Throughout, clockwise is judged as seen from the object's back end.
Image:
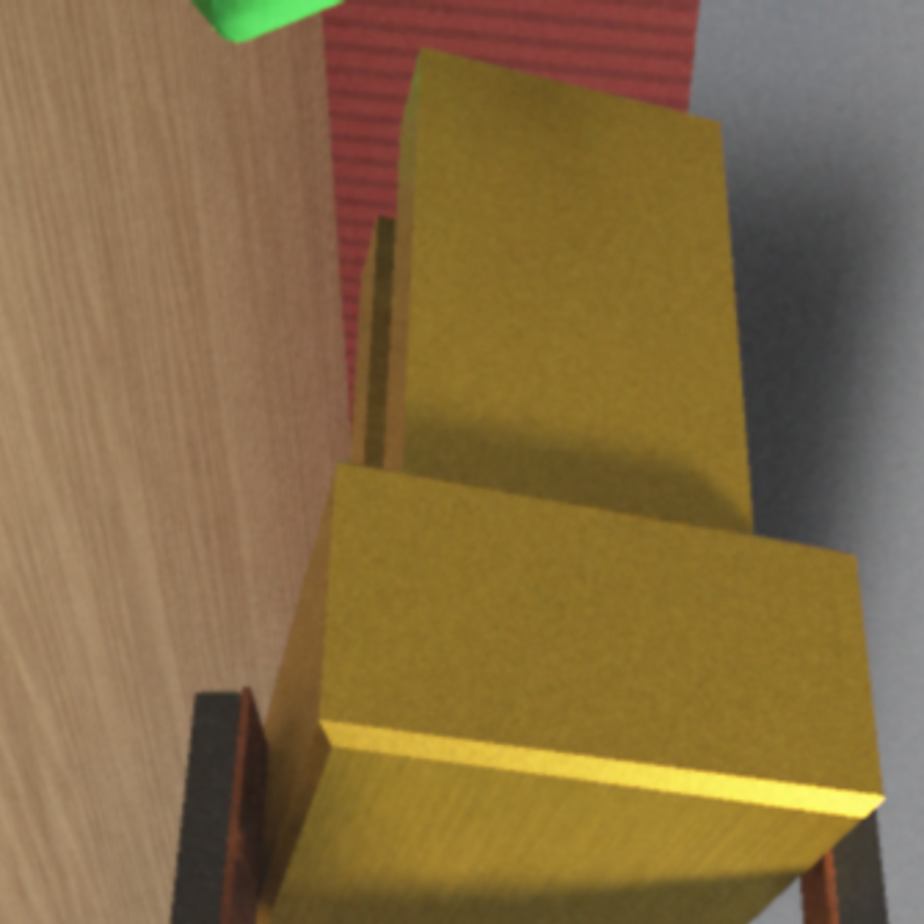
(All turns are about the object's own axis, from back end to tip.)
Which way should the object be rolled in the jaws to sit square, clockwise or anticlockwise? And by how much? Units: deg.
16.0° anticlockwise

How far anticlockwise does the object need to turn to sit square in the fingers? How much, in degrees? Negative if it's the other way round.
+16.0

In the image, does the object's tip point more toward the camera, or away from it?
away
